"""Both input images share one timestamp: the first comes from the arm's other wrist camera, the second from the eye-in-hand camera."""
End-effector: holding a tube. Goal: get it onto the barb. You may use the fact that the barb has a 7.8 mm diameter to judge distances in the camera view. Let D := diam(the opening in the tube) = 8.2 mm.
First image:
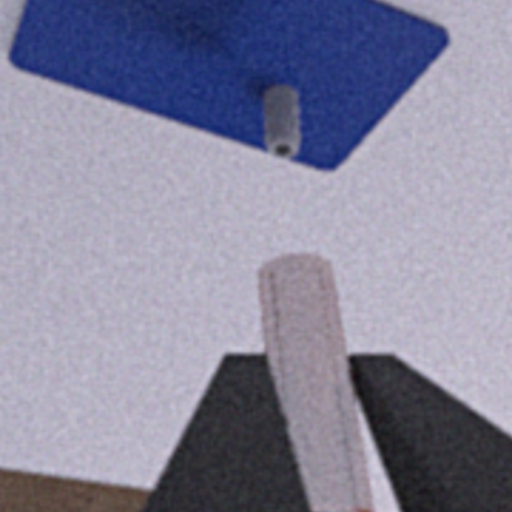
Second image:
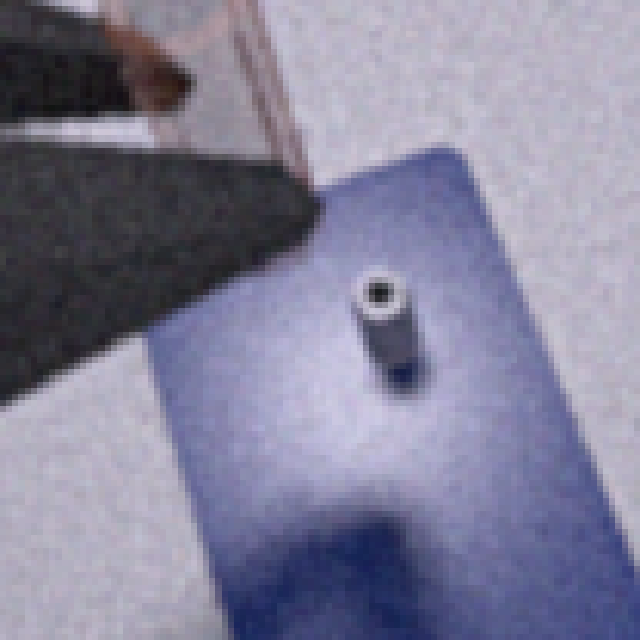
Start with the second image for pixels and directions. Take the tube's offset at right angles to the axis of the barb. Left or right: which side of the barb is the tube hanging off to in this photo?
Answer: left

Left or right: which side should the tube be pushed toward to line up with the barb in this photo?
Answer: right

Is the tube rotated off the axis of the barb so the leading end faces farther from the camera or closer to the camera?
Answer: Closer

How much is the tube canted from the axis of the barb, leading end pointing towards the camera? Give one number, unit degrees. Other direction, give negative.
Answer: 5

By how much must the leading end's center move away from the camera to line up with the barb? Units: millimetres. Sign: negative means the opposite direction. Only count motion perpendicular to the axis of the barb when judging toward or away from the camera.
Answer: 5.1

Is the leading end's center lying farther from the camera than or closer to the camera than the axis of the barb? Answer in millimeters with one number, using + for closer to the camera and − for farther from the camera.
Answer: 5.1
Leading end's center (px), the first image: (295, 272)
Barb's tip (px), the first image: (282, 149)
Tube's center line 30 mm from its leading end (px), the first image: (319, 454)
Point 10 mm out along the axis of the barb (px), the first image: (284, 185)
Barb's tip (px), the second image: (379, 293)
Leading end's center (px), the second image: (261, 224)
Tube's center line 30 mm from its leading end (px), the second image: (197, 54)
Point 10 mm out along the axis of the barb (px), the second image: (371, 261)
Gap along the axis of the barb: 38.4 mm
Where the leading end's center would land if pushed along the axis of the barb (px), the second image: (312, 355)
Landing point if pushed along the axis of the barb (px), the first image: (286, 112)

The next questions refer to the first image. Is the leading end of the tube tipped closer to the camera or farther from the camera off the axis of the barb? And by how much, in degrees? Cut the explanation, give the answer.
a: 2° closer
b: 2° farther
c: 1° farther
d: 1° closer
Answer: a

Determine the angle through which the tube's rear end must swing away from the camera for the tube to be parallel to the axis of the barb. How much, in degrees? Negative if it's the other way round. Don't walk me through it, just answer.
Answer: -2
